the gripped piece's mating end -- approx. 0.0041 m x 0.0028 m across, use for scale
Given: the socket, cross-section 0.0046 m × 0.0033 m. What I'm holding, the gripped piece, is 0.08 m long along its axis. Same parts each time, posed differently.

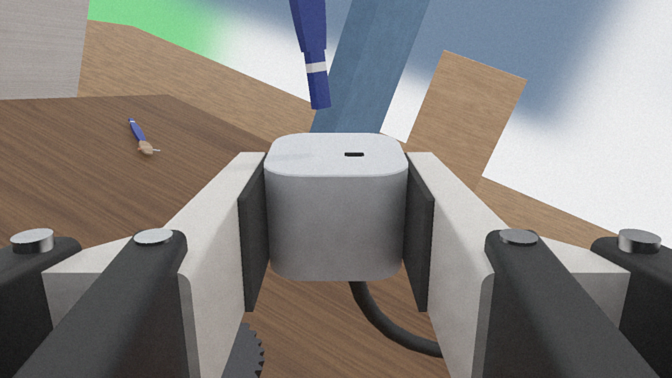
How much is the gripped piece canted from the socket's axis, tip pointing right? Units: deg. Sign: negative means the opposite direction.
7.2

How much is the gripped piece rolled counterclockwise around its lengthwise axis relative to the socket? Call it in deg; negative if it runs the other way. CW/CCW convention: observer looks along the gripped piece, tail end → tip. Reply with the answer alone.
34.9

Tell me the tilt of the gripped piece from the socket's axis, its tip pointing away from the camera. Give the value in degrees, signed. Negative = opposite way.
-5.0
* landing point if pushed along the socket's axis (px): (322, 152)

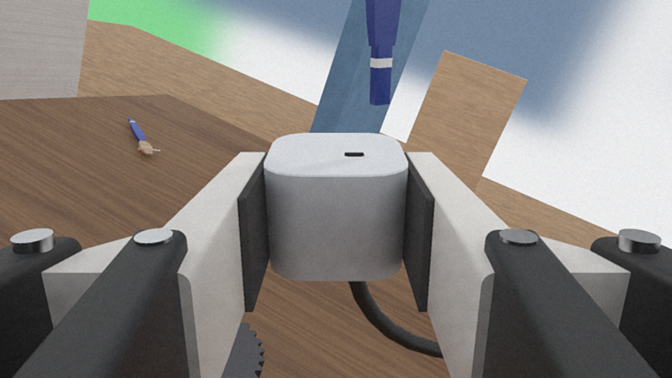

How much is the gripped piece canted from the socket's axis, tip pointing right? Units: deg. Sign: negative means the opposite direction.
0.0

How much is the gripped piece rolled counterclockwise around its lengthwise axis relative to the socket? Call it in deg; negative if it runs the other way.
29.1

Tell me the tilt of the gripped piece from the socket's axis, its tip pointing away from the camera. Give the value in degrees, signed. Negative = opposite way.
0.0
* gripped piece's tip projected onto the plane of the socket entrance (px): (377, 153)

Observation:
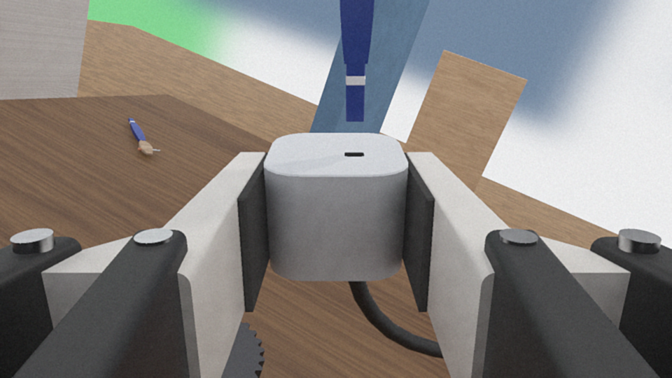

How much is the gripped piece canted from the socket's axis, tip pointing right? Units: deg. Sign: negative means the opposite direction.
0.0

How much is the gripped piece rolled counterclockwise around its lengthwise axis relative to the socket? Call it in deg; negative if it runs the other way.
0.0

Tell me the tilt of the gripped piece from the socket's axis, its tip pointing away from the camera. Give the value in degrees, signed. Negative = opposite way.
0.0
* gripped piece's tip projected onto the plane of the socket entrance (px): (354, 154)

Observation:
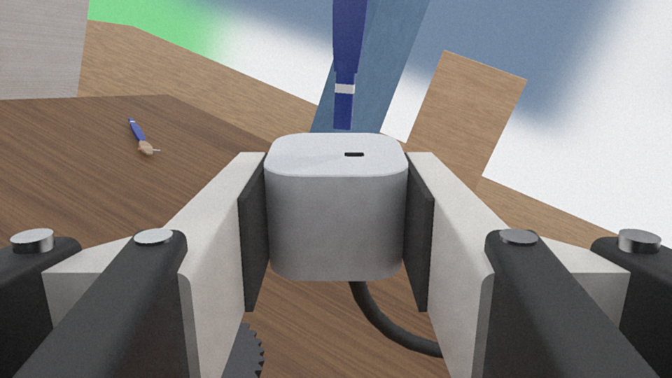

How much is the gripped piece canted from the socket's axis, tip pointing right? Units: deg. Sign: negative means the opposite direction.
-3.5

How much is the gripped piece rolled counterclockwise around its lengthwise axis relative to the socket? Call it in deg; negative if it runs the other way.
-8.4

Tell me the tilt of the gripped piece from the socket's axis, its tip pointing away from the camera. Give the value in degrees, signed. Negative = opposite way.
-3.8
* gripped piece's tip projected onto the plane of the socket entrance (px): (342, 154)

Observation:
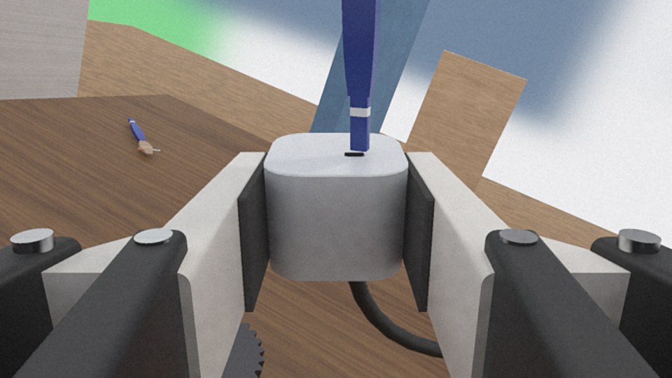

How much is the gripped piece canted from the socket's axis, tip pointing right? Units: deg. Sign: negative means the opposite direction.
0.5

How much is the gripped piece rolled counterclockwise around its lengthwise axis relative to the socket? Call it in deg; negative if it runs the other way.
-21.9

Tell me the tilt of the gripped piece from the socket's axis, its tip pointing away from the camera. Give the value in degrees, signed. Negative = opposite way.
-0.2
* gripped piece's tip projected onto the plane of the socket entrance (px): (359, 154)

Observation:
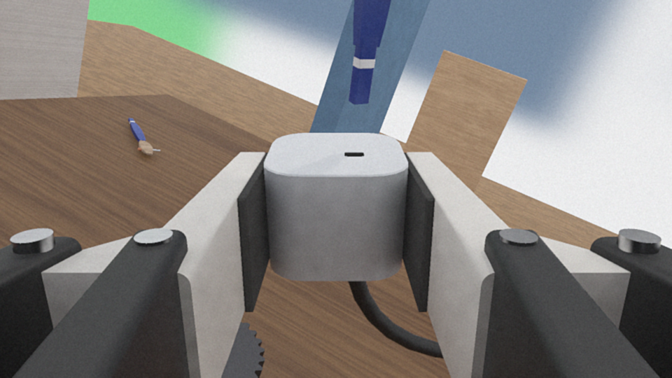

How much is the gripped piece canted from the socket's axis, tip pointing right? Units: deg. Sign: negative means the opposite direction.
-6.6

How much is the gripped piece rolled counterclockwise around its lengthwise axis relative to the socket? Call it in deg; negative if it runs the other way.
29.6

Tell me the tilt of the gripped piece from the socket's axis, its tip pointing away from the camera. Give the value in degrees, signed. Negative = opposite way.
6.6
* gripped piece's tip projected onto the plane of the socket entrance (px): (357, 152)

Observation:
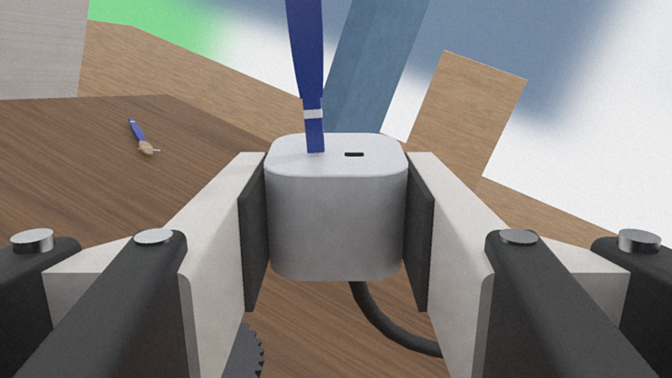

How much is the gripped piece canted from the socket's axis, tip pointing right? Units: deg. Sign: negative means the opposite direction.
3.8

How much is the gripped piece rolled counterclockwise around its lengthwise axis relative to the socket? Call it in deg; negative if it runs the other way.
0.0

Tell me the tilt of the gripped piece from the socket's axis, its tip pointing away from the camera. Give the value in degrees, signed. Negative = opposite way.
-1.5
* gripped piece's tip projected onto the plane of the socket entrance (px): (316, 154)

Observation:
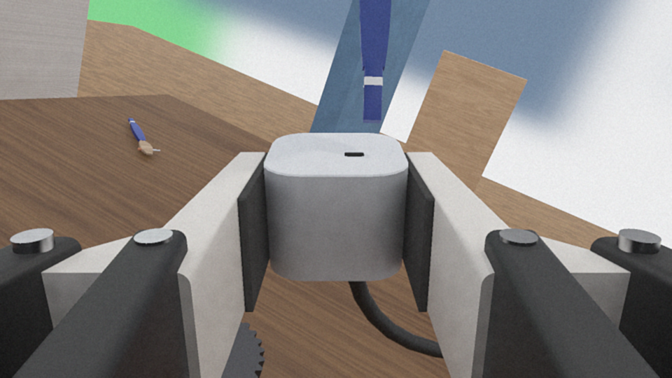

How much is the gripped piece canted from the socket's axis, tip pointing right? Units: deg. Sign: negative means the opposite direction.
-0.3

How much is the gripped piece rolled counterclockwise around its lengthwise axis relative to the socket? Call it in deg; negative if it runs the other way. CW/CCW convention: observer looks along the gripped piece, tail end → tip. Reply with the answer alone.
-1.1

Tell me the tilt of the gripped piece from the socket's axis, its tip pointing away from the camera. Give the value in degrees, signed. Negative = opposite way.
-29.4
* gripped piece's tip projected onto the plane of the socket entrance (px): (371, 154)
